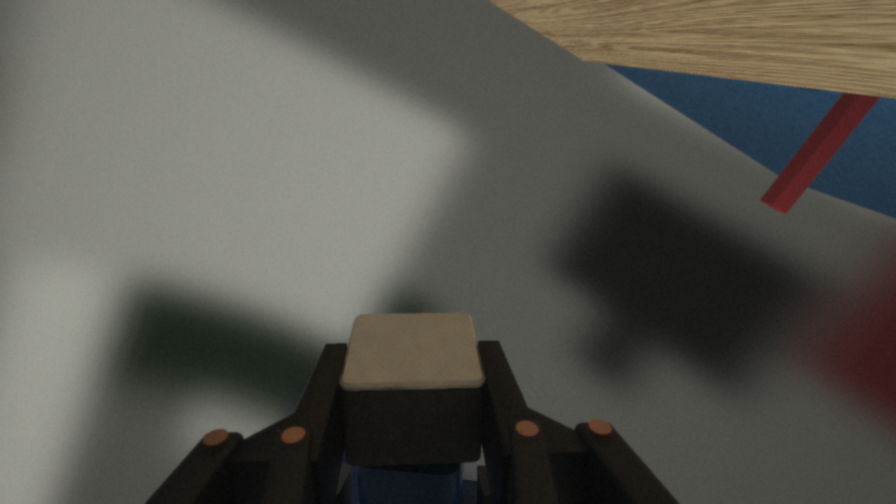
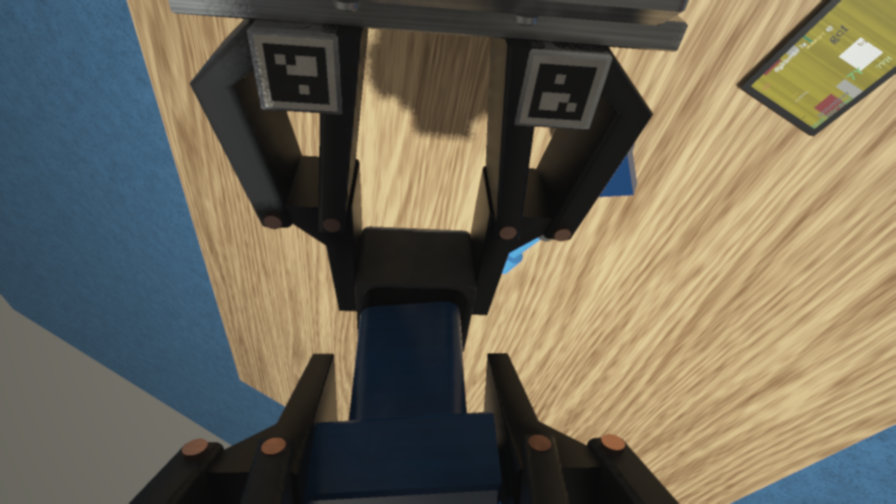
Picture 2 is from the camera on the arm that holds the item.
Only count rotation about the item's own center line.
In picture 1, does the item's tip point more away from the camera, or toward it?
Toward

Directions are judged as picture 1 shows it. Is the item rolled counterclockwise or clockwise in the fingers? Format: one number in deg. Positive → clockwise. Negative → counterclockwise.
7
